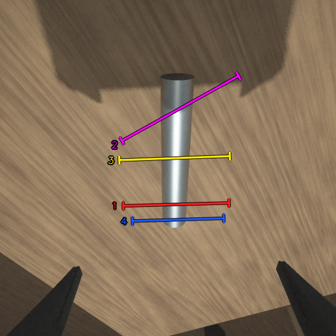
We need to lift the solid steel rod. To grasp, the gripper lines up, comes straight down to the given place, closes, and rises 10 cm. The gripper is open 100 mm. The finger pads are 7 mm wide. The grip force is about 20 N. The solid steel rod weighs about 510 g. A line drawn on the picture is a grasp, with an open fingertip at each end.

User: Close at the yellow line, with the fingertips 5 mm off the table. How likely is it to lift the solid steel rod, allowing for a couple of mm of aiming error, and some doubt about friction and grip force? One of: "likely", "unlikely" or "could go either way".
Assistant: likely
